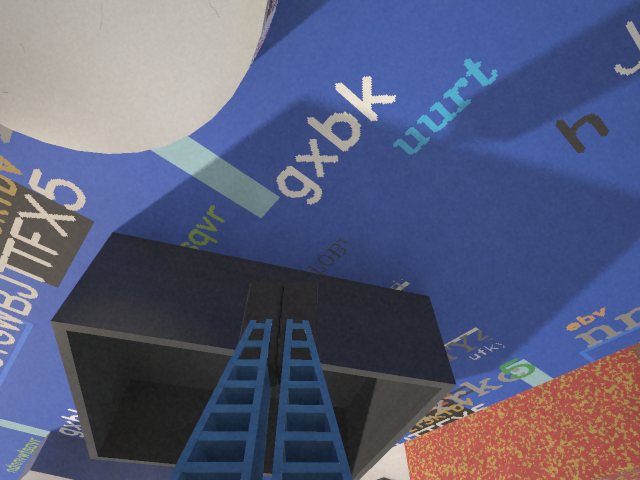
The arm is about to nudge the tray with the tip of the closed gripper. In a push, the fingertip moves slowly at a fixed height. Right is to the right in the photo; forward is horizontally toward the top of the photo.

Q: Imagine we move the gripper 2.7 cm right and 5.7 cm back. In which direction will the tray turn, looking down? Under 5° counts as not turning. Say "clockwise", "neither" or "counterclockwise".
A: clockwise

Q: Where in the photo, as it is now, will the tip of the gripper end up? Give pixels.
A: [353, 382]

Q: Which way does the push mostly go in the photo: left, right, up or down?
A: down
